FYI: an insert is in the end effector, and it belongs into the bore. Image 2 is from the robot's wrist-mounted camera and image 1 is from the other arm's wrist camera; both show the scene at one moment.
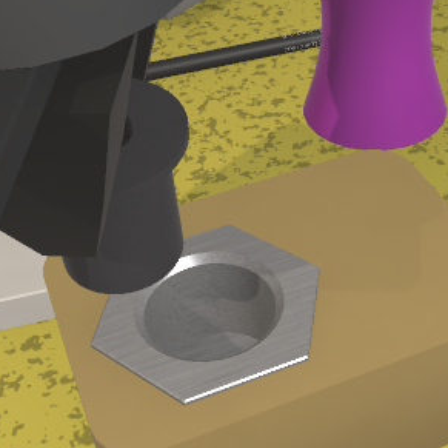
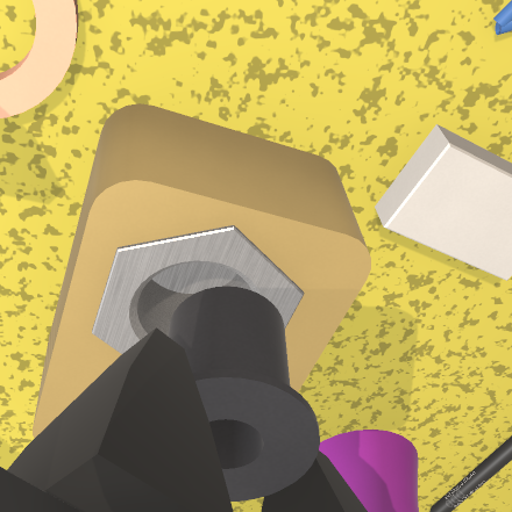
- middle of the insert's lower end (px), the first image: (123, 247)
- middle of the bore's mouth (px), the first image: (209, 303)
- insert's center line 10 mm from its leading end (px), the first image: (115, 214)
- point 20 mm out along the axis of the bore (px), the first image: (199, 239)
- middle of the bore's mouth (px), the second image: (197, 314)
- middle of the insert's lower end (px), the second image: (226, 332)
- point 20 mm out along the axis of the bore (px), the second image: (200, 370)
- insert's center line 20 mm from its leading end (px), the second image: (226, 398)
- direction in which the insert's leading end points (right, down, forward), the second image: [0.00, -0.63, 0.78]
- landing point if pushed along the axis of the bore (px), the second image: (219, 267)
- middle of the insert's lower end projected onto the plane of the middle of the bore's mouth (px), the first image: (140, 324)
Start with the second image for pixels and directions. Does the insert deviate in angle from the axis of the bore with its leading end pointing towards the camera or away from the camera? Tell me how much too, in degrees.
3.1° away
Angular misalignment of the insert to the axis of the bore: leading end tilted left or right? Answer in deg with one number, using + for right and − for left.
4.3
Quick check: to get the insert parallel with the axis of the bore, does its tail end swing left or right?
right
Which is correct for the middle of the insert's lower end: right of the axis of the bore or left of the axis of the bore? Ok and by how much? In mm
6.7 mm right
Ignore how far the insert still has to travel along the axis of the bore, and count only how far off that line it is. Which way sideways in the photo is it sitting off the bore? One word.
right
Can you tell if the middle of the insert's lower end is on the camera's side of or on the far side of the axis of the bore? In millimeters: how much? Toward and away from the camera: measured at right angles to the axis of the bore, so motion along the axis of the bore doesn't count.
15.0 mm to the camera's side
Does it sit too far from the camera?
No.
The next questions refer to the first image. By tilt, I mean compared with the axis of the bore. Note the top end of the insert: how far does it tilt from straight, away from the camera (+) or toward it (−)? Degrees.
-5.3°
